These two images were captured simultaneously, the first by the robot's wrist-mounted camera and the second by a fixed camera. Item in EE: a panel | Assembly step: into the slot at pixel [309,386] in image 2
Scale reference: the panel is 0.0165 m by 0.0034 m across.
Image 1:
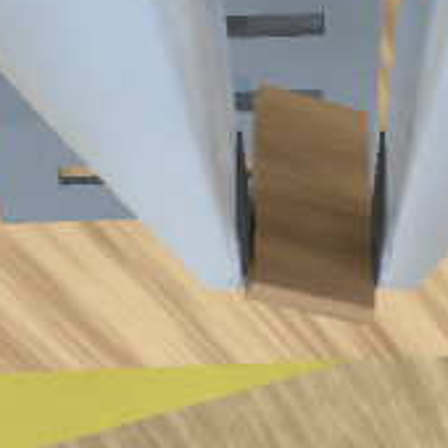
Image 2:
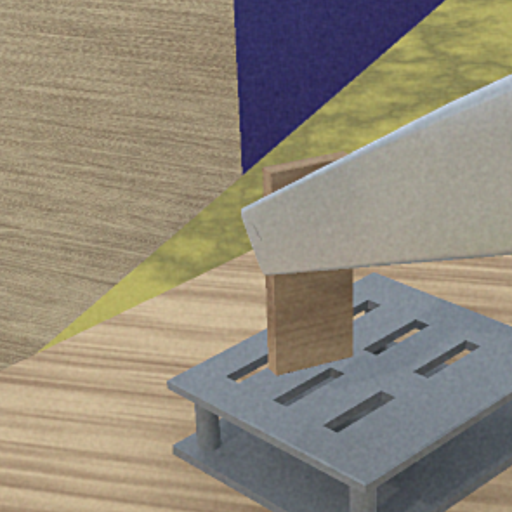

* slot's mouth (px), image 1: (269, 101)
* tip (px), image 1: (310, 106)
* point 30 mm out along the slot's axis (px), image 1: (276, 226)
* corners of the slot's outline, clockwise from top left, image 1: (215, 92), (323, 89), (323, 109), (216, 112)
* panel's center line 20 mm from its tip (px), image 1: (311, 196)
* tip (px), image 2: (311, 363)
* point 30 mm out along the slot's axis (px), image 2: (305, 252)
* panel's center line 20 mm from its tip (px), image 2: (309, 267)
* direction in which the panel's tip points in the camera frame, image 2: [0.06, 0.90, 0.43]
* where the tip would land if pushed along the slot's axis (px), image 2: (312, 410)
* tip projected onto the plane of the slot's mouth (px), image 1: (307, 64)

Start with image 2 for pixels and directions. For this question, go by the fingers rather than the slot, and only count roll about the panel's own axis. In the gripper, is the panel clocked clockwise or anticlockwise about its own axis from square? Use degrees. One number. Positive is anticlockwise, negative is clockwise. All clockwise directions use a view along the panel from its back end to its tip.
-18

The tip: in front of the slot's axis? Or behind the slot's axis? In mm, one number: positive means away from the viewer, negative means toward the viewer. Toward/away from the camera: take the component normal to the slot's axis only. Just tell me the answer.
-8.8

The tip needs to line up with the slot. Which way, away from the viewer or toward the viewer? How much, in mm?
8.8 mm away

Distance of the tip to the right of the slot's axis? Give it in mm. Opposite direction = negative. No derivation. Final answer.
+0.5

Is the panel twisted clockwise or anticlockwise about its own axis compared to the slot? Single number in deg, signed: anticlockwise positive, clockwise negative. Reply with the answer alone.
-18

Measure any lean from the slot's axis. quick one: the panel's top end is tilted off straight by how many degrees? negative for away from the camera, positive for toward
-4°
